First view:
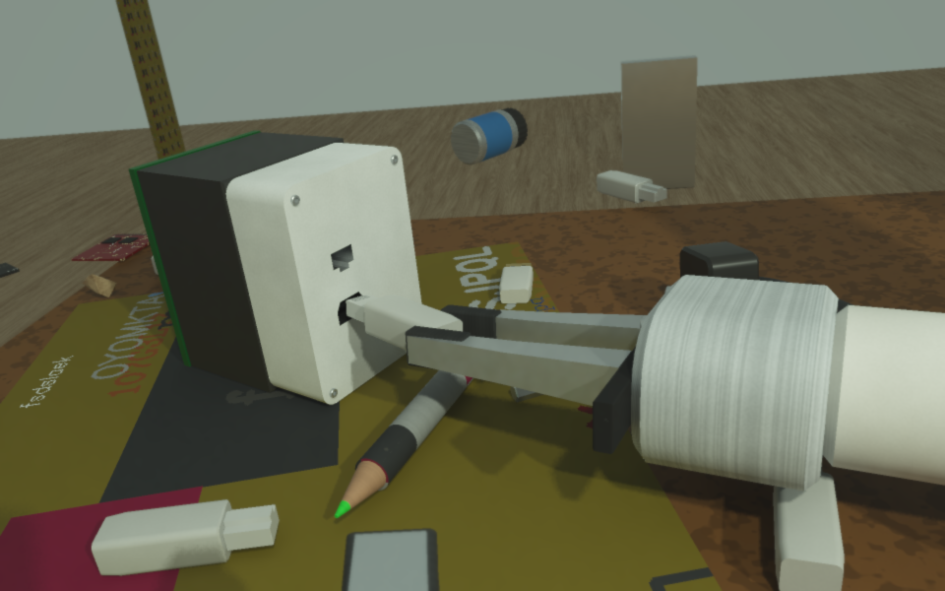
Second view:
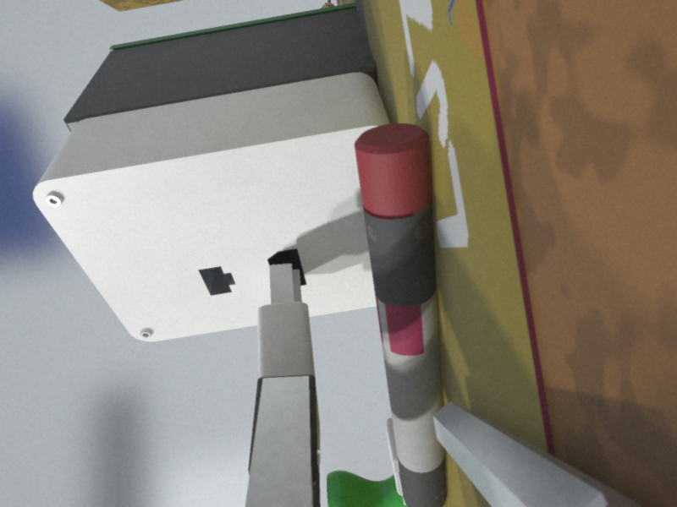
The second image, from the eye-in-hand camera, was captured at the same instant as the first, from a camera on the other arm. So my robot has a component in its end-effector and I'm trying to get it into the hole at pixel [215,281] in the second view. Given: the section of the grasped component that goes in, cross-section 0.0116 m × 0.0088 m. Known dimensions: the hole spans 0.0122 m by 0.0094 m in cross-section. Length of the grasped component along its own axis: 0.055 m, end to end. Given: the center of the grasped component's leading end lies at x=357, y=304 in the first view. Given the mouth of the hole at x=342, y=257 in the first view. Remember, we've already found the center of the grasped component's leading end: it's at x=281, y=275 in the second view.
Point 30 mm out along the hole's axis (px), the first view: x=398, y=267
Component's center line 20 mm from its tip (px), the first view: x=388, y=316
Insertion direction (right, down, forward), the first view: [-0.82, -0.16, 0.55]
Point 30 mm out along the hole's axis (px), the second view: x=204, y=361
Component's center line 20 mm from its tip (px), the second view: x=285, y=332
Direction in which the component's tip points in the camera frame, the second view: [-0.12, -0.79, 0.61]
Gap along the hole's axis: 2.9 mm
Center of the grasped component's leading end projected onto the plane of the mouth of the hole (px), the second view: x=281, y=268
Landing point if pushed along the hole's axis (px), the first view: x=352, y=303

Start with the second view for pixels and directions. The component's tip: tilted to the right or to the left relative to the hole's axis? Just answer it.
Left

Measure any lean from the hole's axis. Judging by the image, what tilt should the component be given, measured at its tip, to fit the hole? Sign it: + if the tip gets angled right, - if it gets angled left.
3°

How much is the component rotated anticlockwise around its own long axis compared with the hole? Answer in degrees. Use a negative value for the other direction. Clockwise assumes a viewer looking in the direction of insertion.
-8

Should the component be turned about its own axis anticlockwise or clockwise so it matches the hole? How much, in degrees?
8° anticlockwise

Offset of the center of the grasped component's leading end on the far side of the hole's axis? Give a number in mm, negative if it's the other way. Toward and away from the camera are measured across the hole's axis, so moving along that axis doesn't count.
-7.3

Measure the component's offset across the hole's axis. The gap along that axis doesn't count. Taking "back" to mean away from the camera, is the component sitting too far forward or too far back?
too far forward

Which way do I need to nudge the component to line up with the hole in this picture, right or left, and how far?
Left, 20.1 mm

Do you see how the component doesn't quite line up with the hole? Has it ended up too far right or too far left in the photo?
It's ended up too far right.

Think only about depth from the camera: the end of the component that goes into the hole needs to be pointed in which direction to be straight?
Away from the camera

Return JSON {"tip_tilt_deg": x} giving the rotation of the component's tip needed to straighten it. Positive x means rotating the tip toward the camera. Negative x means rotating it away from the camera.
{"tip_tilt_deg": -9}
